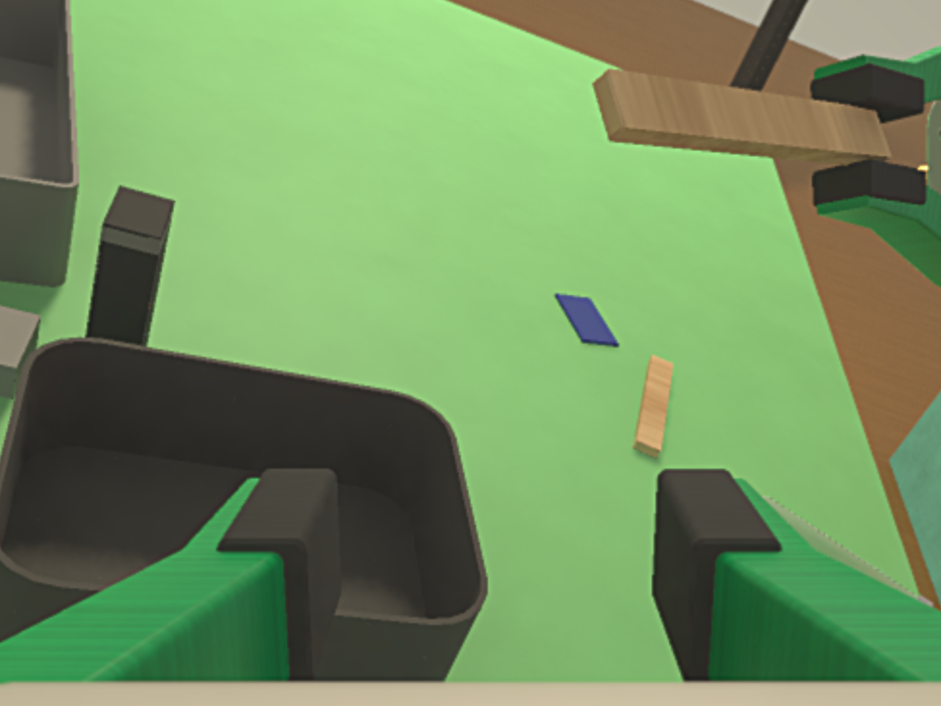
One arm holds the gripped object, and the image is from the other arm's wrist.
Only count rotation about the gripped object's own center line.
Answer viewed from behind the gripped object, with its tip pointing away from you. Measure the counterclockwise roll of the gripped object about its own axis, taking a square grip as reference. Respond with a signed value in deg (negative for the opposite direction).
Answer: -18

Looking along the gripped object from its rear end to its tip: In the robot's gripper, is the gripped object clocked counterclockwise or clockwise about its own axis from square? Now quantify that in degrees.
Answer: Clockwise, 18 degrees
